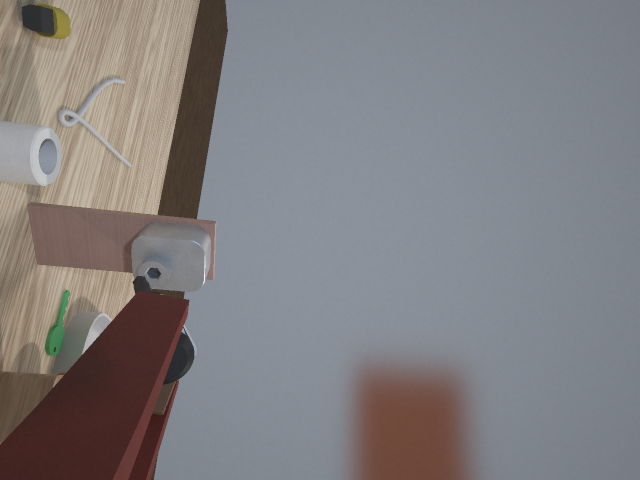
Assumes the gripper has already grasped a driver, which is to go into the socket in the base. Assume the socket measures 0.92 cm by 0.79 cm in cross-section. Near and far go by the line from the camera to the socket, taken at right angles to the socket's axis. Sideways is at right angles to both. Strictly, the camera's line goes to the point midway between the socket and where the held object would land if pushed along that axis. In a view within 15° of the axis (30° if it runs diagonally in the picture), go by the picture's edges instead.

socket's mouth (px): (153, 274)
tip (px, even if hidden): (140, 282)
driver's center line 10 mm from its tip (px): (141, 286)
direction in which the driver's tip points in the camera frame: [-0.44, -0.14, 0.89]
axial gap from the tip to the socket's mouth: 28.3 mm
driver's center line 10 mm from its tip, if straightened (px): (134, 291)
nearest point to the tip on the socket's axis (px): (139, 298)
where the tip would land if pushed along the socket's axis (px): (153, 258)

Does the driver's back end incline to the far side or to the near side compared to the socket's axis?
near side

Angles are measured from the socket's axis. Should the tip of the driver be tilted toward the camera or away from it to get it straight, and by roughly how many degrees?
Toward the camera, 27°

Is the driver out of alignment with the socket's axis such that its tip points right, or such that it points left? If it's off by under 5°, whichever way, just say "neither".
left

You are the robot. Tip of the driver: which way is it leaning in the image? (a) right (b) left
b

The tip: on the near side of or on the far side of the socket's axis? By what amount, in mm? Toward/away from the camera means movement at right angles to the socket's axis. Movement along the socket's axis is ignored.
near side, 10.9 mm

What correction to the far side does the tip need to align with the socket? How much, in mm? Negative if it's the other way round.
10.9
